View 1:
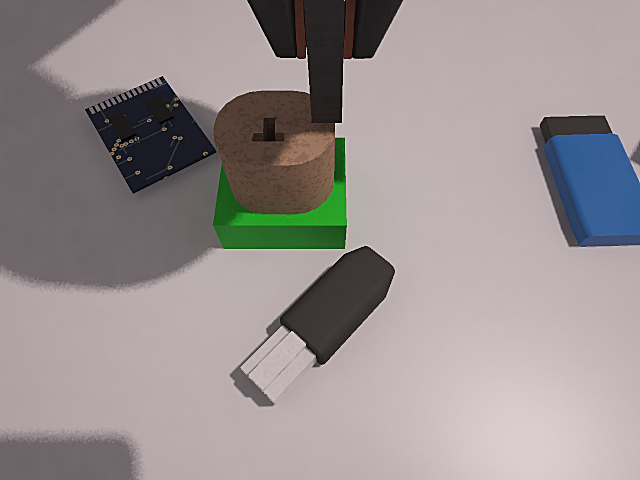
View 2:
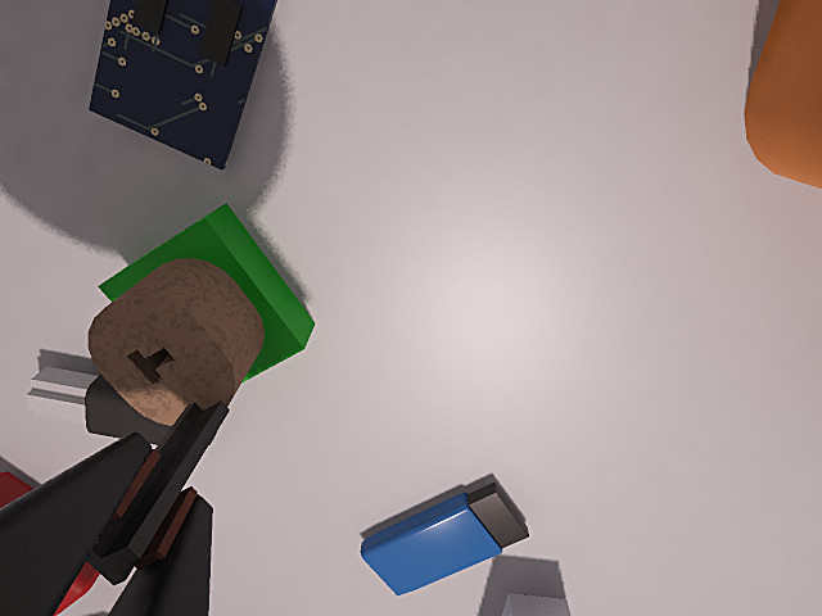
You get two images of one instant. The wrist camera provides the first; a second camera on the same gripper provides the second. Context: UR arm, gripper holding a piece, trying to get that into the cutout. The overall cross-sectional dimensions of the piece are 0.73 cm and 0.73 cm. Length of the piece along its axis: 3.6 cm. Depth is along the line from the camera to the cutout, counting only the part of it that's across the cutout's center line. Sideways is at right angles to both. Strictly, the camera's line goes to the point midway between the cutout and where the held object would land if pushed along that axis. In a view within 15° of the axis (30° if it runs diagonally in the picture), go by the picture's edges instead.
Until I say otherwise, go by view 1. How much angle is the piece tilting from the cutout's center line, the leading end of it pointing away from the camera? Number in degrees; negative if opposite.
1
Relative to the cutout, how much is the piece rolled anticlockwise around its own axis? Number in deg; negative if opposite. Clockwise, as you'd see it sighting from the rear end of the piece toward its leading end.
0
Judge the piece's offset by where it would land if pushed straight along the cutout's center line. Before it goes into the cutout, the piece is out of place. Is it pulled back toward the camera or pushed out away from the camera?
Pushed out
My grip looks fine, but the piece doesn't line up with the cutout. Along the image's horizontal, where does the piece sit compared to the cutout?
To the right of it.
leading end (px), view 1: [326, 111]
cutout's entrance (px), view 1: [268, 129]
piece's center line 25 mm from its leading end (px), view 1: [324, 16]
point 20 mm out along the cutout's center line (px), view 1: [256, 59]
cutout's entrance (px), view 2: [154, 362]
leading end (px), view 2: [211, 412]
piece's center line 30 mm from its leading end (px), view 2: [137, 527]
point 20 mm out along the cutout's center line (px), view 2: [99, 423]
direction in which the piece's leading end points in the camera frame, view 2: [0.03, -0.42, 0.91]
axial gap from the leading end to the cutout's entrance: 2.1 mm
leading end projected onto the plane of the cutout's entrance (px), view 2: [215, 406]
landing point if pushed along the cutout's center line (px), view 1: [326, 117]
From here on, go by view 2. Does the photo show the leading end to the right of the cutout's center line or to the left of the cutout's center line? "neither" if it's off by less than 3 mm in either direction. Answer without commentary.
right
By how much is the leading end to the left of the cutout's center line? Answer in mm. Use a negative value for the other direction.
-14.6
